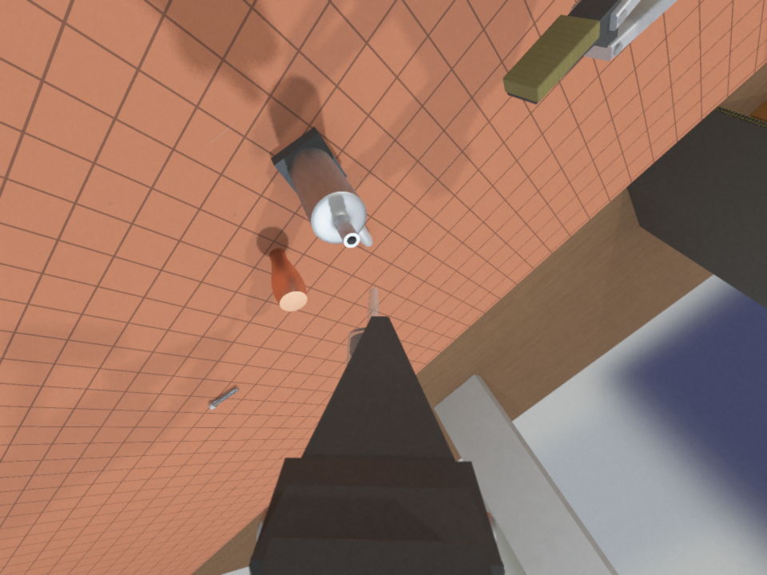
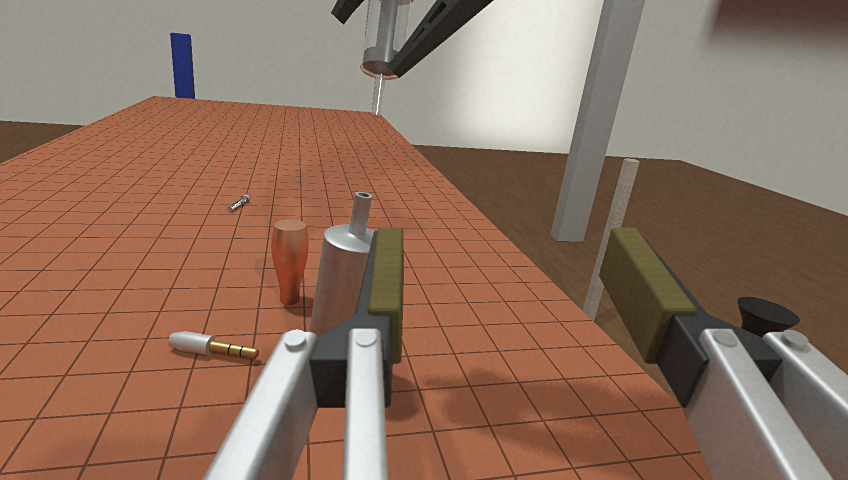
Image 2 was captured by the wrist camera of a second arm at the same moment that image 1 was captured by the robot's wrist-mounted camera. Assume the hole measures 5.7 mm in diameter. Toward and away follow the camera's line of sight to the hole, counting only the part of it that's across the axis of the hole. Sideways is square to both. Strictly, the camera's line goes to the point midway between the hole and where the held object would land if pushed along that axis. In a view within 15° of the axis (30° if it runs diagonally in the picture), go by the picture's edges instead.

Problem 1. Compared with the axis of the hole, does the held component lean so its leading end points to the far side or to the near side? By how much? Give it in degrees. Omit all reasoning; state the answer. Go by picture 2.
near side, 28°
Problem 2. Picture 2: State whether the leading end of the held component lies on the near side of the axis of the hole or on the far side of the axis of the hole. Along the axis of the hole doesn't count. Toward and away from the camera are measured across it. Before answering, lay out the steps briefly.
Picture 2: leading end at (375, 116), hole at (363, 194)
Picture 1: leading end at (373, 290), hole at (351, 240)
Let g be the gap along the axis, d the offset away from picture 2's camera, and s the offset to the right in picture 2
s ≈ -1.0 mm
In picture 2 it looks 39.2 mm out along the axis: 0.95 g + 0.32 d = 39.2
In picture 1 it looks -2.6 mm across the axis (right is positive): -0.97 d - 0.26 s = -2.6
Solving: g = 40.3 mm, d = 2.9 mm
=> far side
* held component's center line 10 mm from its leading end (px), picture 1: (373, 309)
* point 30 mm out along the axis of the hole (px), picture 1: (370, 272)
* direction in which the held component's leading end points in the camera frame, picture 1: [0.02, -0.87, 0.50]
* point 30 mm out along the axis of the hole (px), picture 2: (373, 138)
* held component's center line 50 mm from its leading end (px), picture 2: (387, 20)
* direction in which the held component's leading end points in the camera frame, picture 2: [-0.11, 0.99, -0.09]
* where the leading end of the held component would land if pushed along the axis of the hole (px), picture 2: (362, 192)
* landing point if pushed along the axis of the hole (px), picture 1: (348, 245)
